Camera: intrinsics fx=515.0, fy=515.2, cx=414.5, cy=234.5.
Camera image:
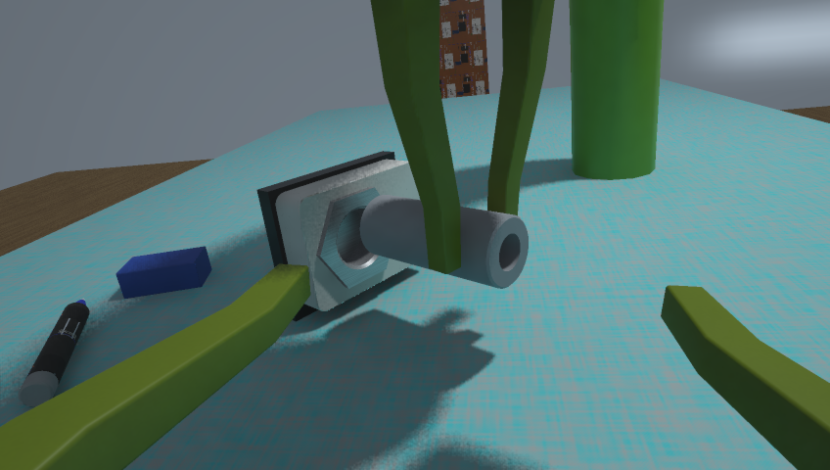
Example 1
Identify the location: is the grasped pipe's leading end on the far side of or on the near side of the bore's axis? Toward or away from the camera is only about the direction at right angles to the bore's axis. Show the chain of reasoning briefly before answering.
Tip at [382, 224], bore at [361, 237]
Gap along the axis ≈ 18.7 mm
Pushed straight in, it lands at [358, 219]
Its miss has a component of 7.4 px to the near side
Scale that way ≈ 1.4 px/mm
Offset = 7.4 / 1.4 = 5.3 mm
Final answer: Near side
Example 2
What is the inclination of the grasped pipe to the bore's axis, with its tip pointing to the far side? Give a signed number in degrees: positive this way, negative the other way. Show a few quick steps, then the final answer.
If it were straight, the grasped pipe would be seen about 45° from end-on
It's seen about 45° from end-on
Its tail end leans 45 - 45 = 0°
Final answer: 0
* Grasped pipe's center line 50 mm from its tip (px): [461, 241]
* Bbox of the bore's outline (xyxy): [338, 208, 383, 266]
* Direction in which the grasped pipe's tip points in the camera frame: [-0.73, -0.16, 0.66]
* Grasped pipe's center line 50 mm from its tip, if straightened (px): [461, 241]
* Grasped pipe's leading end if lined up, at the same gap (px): [386, 243]
